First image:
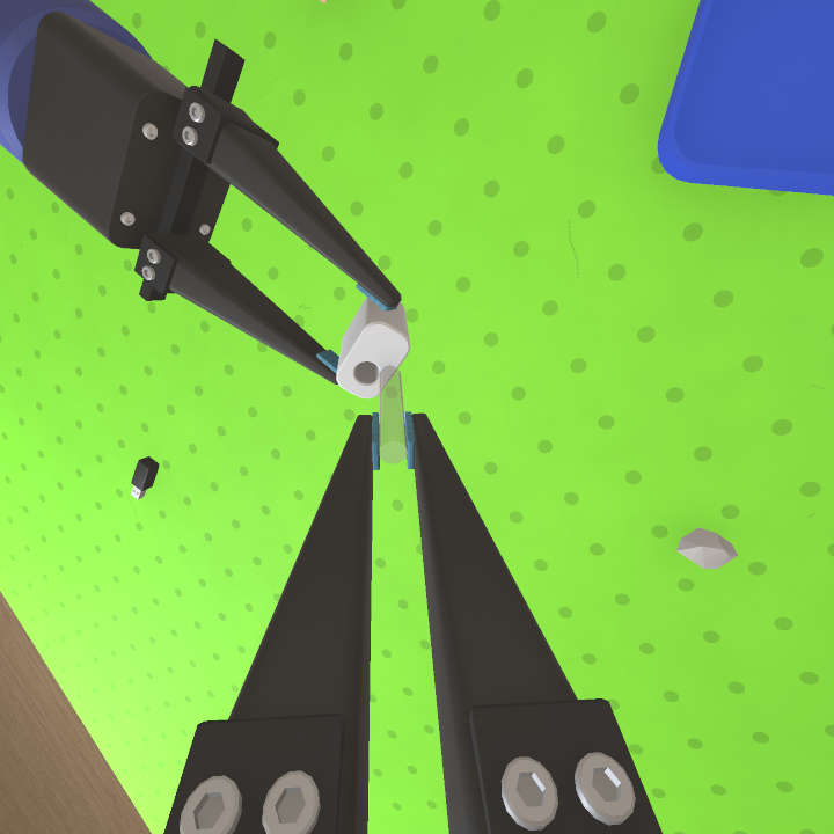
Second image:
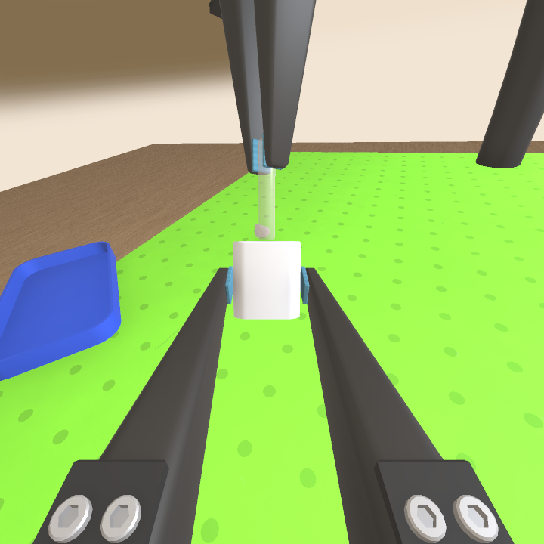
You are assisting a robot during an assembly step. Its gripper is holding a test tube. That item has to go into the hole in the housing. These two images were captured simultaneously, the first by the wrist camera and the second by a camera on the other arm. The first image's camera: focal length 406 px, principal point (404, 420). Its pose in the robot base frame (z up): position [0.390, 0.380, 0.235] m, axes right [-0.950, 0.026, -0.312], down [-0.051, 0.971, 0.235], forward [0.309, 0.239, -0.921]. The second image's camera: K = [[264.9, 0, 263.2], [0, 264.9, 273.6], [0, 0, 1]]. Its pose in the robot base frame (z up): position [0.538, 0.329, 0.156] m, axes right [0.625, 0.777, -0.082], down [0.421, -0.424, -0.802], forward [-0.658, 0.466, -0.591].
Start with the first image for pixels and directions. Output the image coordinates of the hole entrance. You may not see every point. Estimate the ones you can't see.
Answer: (367, 373)
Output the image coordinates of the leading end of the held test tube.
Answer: (390, 374)
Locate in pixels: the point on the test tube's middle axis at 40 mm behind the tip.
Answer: (392, 438)
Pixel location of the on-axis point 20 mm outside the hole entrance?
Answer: (365, 401)
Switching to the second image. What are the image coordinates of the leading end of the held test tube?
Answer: (266, 239)
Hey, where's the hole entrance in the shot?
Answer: (276, 241)
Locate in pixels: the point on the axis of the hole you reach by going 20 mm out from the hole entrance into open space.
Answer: (276, 198)
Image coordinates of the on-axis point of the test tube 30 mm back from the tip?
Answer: (266, 177)
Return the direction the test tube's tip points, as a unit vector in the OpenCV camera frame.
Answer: [0.00, 0.99, 0.13]
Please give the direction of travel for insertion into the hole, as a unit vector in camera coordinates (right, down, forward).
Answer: [0.00, 0.99, 0.13]
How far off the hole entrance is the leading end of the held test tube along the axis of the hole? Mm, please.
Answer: 0.8 mm
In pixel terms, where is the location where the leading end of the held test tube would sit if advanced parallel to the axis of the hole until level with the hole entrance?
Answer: (266, 241)
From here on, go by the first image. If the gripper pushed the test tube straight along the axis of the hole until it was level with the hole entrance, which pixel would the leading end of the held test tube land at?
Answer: (390, 373)
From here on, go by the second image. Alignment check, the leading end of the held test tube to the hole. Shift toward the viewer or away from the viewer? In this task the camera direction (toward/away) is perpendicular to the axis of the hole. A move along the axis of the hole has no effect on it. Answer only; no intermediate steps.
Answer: Toward
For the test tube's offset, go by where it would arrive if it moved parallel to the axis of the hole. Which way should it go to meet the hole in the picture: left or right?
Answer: Right
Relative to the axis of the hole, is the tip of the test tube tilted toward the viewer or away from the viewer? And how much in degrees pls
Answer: 0°
